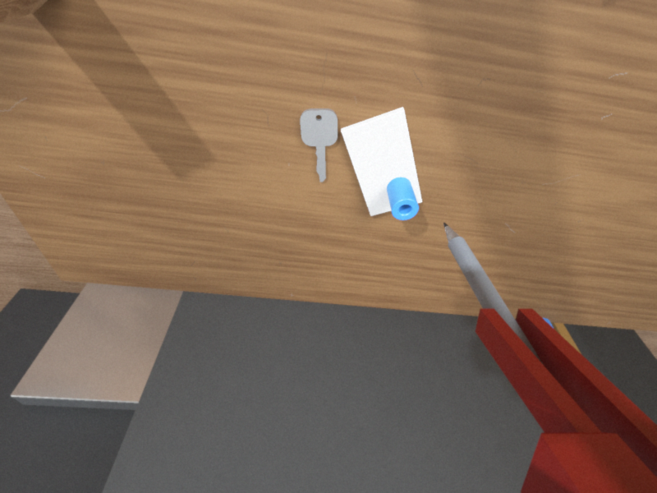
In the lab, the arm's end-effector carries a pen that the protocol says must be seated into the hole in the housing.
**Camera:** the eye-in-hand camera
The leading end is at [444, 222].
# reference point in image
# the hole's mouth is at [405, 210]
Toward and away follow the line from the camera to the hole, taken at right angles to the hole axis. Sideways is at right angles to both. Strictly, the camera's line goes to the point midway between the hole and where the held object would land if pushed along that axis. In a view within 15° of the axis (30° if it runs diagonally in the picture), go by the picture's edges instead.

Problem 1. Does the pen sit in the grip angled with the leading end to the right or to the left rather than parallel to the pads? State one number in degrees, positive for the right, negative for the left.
-5
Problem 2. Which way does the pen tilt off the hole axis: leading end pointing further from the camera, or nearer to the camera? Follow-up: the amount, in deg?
0°
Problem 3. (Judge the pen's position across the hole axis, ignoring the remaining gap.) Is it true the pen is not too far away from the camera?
Yes
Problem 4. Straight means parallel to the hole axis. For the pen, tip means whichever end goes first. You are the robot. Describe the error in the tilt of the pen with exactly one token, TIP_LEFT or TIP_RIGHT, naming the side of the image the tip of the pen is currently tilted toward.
TIP_LEFT
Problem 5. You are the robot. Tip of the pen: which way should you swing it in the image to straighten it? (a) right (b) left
a
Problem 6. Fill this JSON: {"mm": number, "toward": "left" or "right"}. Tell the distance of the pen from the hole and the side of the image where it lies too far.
{"mm": 18.1, "toward": "right"}
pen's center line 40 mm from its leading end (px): [481, 286]
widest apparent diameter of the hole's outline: 13 px
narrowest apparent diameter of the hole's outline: 9 px
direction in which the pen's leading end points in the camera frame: [-0.10, -0.67, 0.74]
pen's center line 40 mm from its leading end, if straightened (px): [470, 289]
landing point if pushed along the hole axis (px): [419, 159]
